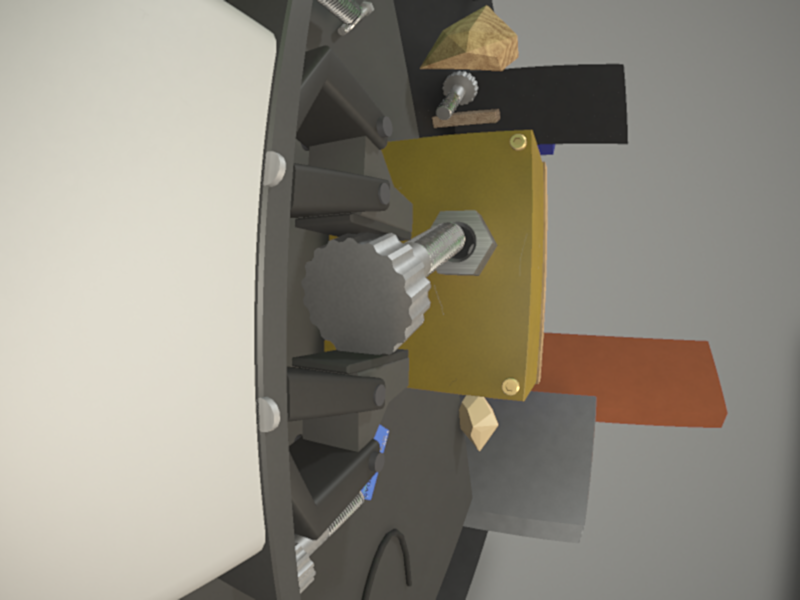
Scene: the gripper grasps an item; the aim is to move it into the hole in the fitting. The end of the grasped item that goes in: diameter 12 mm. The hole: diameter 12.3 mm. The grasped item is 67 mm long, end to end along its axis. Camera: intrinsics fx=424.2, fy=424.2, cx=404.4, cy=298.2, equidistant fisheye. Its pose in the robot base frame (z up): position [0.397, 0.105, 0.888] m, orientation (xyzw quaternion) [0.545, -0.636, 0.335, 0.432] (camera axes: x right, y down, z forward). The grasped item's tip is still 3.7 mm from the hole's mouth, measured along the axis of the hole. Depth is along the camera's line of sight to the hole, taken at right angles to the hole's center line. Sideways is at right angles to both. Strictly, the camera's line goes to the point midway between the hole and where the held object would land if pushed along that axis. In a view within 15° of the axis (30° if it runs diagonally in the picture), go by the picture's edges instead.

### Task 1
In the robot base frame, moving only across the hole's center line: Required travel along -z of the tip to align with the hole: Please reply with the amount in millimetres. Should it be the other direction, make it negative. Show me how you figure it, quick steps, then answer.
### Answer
Move down in the image ≈ 0.3 mm, along [-0.89, 0.18, -0.42]
Move farther from the camera ≈ -1.9 mm, along [0.41, -0.08, -0.91]
z: 0.3 × -0.42 + -1.9 × -0.91 = 1.6 mm
So: -1.6
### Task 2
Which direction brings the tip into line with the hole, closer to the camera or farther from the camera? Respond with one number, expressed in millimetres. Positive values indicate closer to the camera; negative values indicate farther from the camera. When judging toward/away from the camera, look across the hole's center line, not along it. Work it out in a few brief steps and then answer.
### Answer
Tip at (449, 237), hole at (456, 241)
Gap along the axis ≈ 3.7 mm
Pushed straight in, it lands at (452, 239)
Its miss has a component of 4.8 px farther from the camera
Scale that way ≈ 2.58 px/mm
Offset = 4.8 / 2.58 = 1.9 mm
So: 1.9
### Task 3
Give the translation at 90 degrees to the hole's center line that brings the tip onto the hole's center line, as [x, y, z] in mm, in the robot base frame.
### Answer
[-1.0, 0.2, 1.6]
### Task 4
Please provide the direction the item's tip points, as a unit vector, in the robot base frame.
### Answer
[0.16, -0.99, 0.02]
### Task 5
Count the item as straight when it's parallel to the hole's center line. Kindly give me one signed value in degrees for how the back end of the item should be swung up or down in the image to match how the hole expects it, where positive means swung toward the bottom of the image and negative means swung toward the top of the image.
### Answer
-19°
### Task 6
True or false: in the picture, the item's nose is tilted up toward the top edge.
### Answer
True
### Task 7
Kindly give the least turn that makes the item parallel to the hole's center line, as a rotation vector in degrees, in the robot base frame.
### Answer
[1, 0, -20]
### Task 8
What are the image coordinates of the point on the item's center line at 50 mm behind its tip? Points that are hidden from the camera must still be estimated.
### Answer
(387, 278)
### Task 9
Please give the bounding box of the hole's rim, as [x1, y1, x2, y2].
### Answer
[440, 225, 472, 258]
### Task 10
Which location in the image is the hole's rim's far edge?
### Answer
(442, 235)
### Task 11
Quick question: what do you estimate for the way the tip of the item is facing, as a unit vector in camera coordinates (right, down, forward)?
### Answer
[0.41, -0.34, 0.85]
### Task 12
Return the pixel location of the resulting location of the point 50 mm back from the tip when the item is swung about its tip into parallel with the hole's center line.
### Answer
(388, 208)
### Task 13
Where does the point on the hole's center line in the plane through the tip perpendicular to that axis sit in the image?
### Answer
(453, 240)
